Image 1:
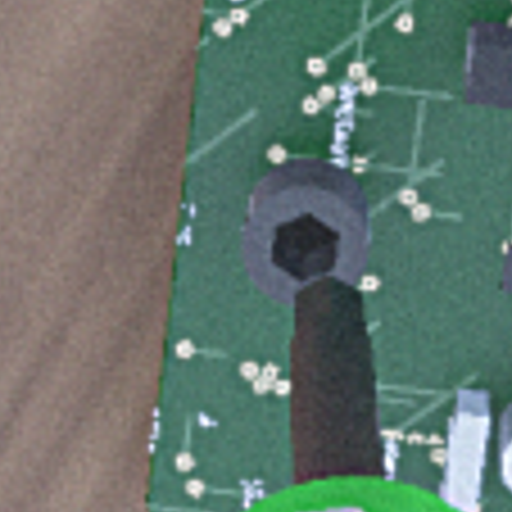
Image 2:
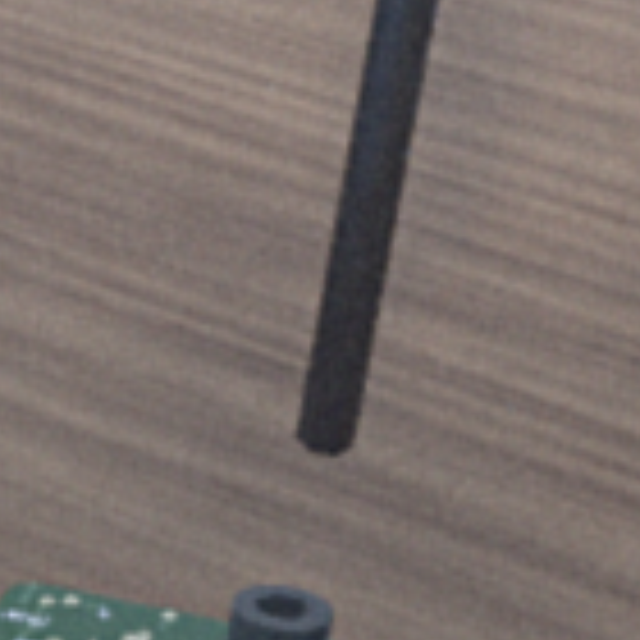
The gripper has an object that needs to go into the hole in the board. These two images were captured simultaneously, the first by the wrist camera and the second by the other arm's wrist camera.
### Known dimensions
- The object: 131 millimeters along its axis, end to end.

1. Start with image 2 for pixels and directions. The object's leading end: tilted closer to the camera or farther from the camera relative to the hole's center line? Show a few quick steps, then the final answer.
If it were straight, the object would be seen about 68° from end-on
It's seen about 65° from end-on
Its tail end leans 68 - 65 = 3° closer to the camera, so its leading end points farther from the camera
Answer: farther
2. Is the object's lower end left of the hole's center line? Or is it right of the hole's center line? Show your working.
Leading end at (323, 445), hole at (282, 607)
Gap along the axis ≈ 20.5 mm
Pushed straight in, it lands at (299, 620)
Its miss has a component of 18.2 px right
Scale that way ≈ 9.26 px/mm
Offset = 18.2 / 9.26 = 2.0 mm
Answer: right
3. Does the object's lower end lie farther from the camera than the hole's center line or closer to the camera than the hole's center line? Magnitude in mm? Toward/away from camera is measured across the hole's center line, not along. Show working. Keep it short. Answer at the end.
Image 2: leading end at (323, 445), hole at (282, 607)
Image 1: leading end at (328, 309), hole at (304, 247)
Let g be the gap along the axis, d the offset away from image 2's camera, and s the offset to the right in image 2
s ≈ 2.0 mm
In image 2 it looks 17.4 mm out along the axis: 0.9 g + 0.43 d = 17.4
In image 1 it looks 2.4 mm across the axis (right is positive): -0.99 d - 0.13 s = 2.4
Solving: g = 20.6 mm, d = -2.7 mm
Answer: closer, 2.7 mm
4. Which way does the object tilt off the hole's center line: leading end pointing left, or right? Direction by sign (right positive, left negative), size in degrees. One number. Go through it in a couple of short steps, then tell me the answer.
Leading end at (323, 445)
30 mm back along its center line: (373, 179)
If it were straight, that would be at (361, 172)
The difference has a component of 13.1 px right
At about 9.94 px/mm, that's 13.1 / 9.94 = 1.3 mm
Its tail end leans asin(1.3 / 30) = 2° that way, so its leading end points left
Answer: -2
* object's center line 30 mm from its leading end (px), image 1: (337, 448)
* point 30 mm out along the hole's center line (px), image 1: (290, 379)
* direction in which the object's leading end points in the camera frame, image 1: [-0.05, -0.20, 0.98]
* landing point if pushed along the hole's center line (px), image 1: (334, 225)
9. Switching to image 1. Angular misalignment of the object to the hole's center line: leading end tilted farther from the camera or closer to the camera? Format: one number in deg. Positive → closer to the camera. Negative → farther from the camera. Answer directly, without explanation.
-3
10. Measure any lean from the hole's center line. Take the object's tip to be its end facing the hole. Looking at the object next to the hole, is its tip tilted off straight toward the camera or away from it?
Its tip is tilted off away from the camera.
